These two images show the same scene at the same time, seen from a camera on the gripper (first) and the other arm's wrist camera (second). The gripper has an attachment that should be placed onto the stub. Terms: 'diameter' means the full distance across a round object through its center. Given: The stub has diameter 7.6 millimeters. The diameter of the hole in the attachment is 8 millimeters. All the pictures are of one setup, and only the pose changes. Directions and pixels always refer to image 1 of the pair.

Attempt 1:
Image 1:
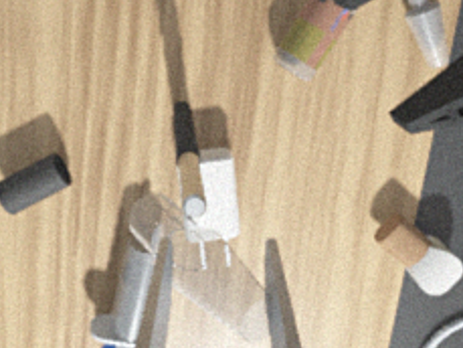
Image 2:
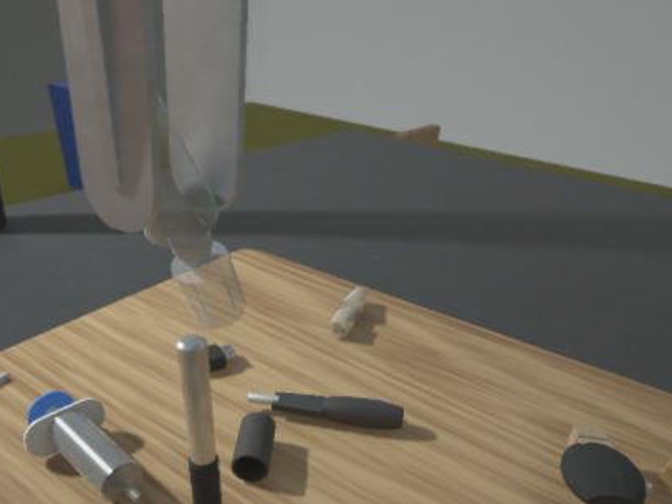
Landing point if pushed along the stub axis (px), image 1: [151, 211]
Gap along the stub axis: 2.9 mm

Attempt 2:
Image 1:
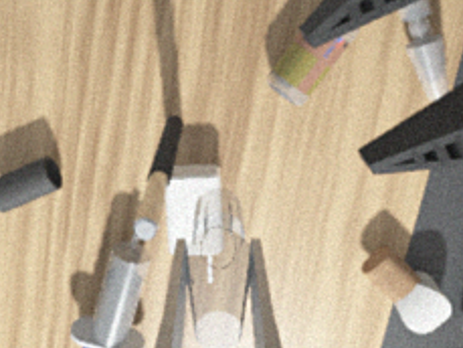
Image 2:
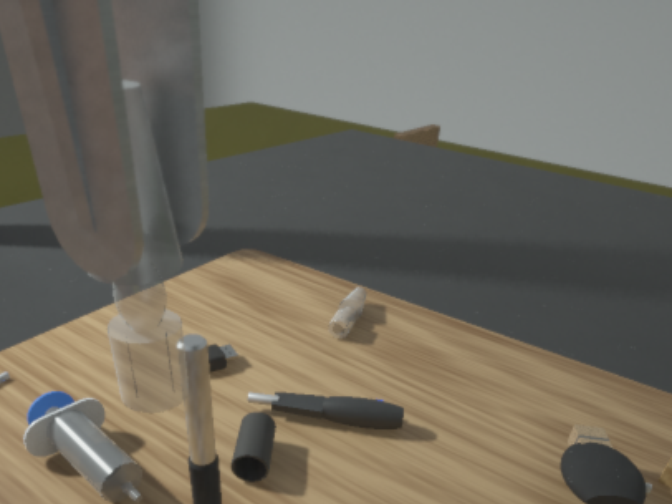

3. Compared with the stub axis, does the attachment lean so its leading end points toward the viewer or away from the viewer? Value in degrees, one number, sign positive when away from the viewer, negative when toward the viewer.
0
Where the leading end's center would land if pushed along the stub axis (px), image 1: [218, 209]
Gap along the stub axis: 0.4 mm

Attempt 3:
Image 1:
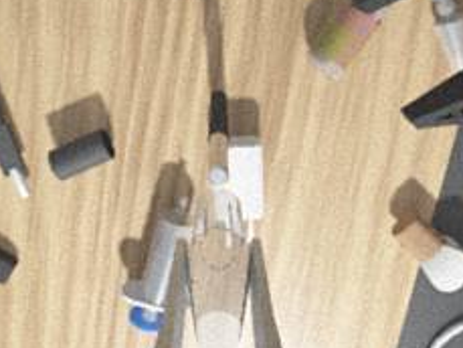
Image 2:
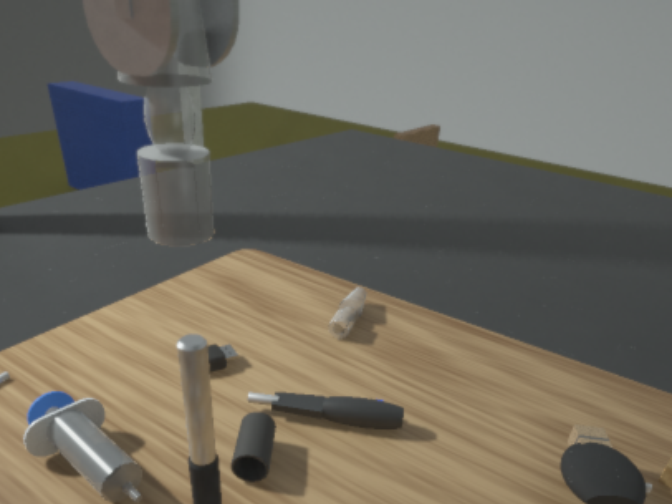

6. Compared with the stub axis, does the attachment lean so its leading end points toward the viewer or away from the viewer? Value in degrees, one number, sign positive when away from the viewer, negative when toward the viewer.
0
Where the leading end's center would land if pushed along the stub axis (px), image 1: [218, 176]
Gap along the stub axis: 27.1 mm

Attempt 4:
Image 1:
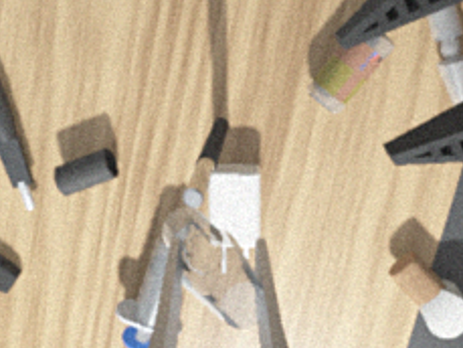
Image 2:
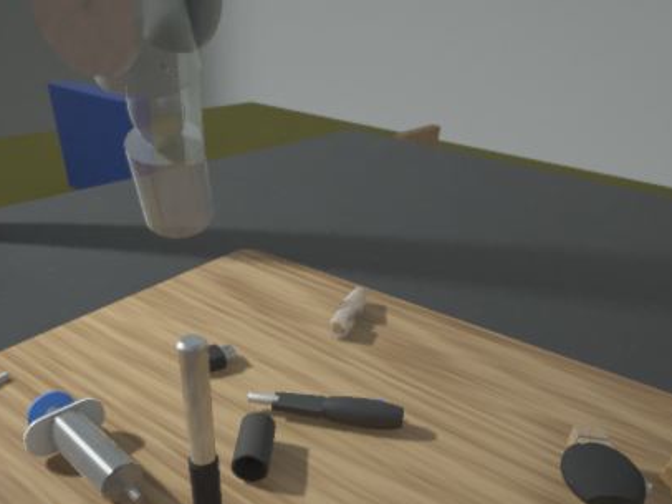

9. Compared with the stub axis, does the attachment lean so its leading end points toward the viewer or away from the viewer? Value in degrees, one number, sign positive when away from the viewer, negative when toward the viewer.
15
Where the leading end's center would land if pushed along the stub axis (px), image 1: [199, 194]
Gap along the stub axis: 32.3 mm

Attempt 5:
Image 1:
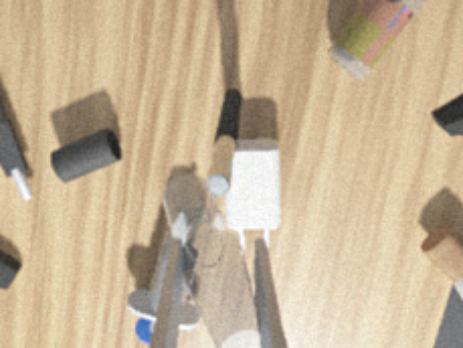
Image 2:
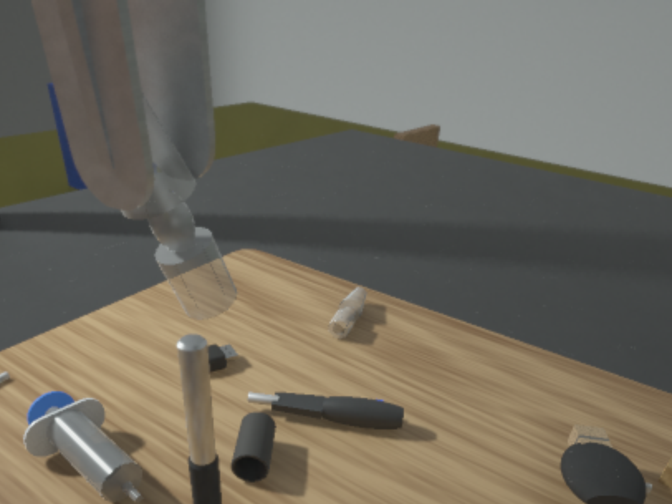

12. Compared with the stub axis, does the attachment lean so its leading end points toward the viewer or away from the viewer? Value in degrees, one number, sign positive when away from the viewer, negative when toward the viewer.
-6
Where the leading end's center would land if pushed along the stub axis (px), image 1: [188, 185]
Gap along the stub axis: 6.7 mm
